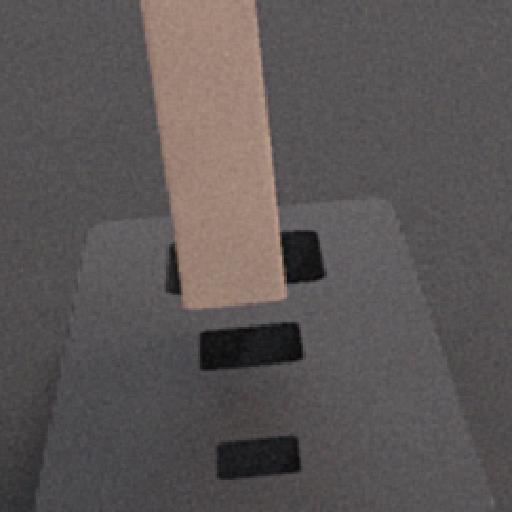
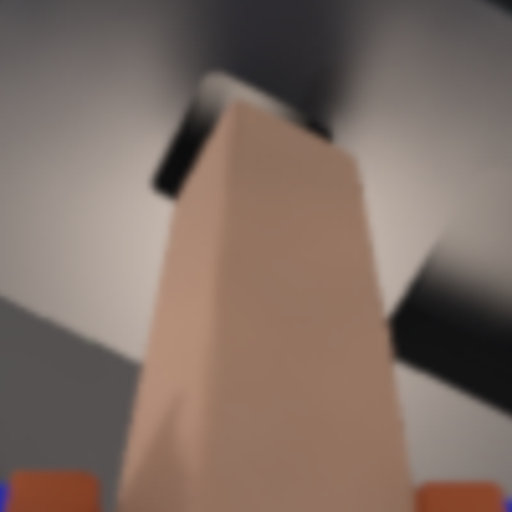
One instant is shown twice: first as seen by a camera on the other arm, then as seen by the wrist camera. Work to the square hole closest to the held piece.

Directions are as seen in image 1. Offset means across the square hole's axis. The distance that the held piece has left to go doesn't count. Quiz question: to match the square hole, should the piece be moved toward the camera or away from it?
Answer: Toward it
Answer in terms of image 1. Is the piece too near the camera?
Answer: No
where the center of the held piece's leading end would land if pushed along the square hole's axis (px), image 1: [241, 340]
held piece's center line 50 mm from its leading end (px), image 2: [261, 385]
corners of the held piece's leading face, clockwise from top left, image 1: [185, 273], [281, 264], [286, 299], [184, 309]
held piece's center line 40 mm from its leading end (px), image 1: [206, 61]
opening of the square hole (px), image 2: [241, 160]
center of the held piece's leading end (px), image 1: [234, 286]
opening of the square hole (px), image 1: [250, 345]
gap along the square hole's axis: 10.6 mm
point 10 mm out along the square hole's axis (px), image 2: [239, 187]
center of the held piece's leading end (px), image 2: [265, 188]
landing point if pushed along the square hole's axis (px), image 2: [265, 160]
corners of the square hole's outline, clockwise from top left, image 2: [209, 67], [338, 133], [270, 250], [145, 188]
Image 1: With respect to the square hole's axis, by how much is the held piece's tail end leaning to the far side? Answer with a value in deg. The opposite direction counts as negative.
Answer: 0
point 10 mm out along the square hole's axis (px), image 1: [244, 294]
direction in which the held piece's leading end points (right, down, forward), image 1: [0.05, 0.85, 0.53]
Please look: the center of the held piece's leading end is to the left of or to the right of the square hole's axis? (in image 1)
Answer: left
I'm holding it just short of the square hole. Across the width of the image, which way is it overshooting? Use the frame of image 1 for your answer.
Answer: To the left.
